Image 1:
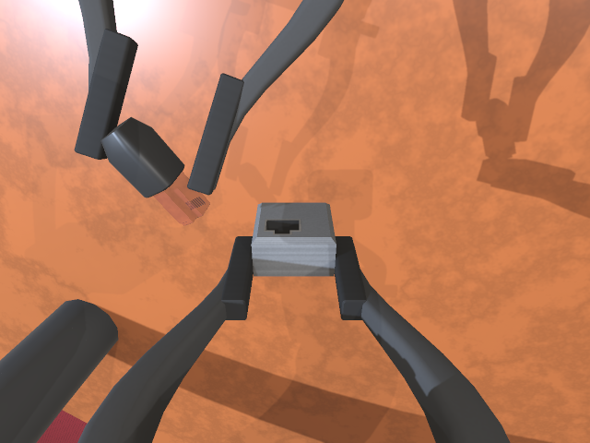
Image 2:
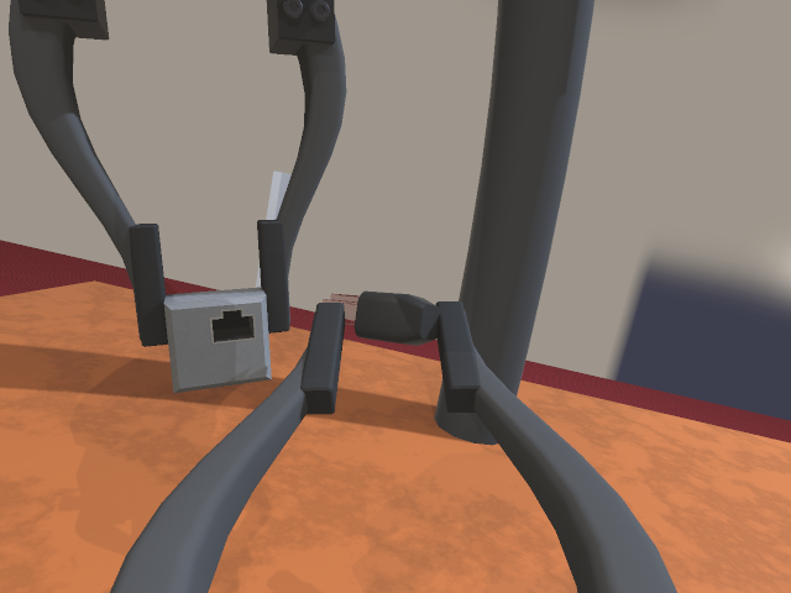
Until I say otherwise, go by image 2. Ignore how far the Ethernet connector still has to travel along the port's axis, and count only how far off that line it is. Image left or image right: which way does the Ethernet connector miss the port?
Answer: Image right

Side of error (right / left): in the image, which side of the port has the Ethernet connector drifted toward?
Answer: Right

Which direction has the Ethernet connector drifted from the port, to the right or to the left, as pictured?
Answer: It has drifted to the right.

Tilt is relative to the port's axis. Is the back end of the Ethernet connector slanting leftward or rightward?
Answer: It slants rightward.

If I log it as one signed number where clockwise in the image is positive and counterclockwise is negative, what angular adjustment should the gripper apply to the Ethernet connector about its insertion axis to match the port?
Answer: -17°

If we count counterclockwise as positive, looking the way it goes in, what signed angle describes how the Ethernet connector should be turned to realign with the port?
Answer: 17°

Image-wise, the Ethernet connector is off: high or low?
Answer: High

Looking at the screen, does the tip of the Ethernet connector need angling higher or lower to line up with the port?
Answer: Higher

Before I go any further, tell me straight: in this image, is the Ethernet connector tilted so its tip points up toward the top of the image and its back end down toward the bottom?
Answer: No

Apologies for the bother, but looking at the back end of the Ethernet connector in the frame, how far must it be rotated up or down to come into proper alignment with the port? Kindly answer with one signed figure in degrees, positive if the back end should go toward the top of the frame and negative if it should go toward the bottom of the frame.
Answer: -3°
